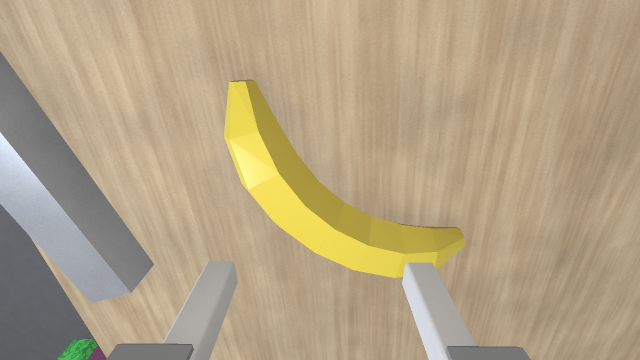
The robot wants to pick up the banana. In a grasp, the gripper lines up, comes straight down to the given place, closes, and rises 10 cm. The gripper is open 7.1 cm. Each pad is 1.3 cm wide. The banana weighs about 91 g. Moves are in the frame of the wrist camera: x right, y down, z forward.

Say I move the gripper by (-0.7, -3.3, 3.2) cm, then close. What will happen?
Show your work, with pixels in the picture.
Open fingertips: (241, 192) and (372, 193)
Their height above the table: 0.9 cm
Way in: clear.
The fingers overlap it by 2.1 cm from their tips.
Width at the pads: 5.5 cm
Once gripped, the pads press on it head-on.
Weight: about 91 g
Center of mass: (333, 212), 2.0 cm horizontally from the middle of where it's gripped
The pads can hold that.
Answer: It's held firmly, and lifts cleanly.
